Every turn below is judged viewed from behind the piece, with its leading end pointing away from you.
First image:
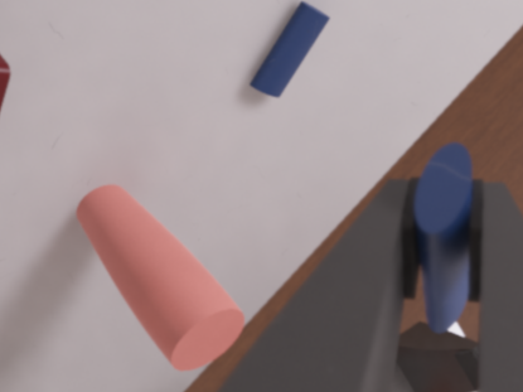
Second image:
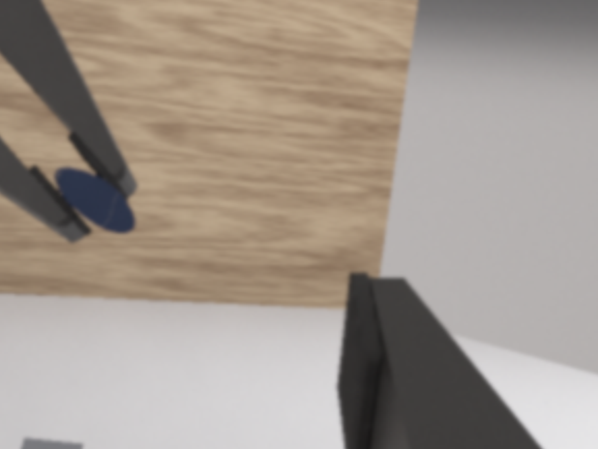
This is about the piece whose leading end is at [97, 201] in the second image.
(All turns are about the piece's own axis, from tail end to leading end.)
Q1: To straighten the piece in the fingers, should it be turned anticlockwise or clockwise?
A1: Anticlockwise
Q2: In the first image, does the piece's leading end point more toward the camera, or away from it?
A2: Away
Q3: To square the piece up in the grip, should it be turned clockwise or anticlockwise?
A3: Anticlockwise
